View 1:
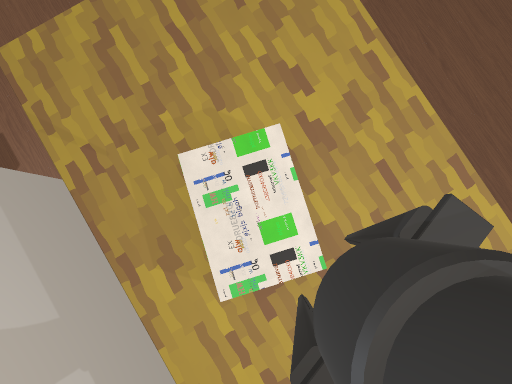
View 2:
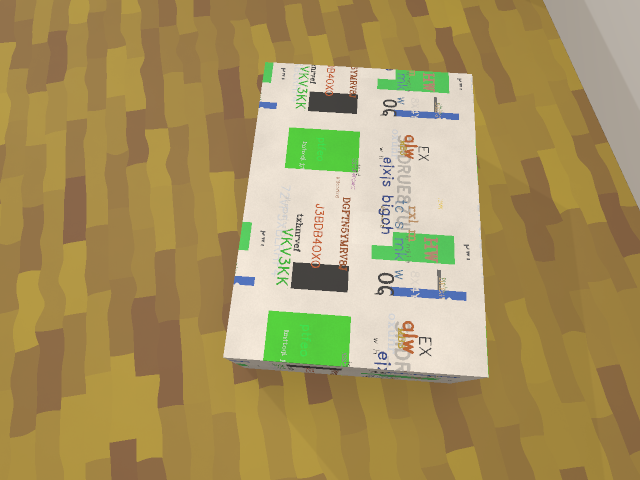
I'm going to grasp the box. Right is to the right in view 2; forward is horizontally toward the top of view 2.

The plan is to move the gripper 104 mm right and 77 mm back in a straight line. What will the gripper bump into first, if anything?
Nothing
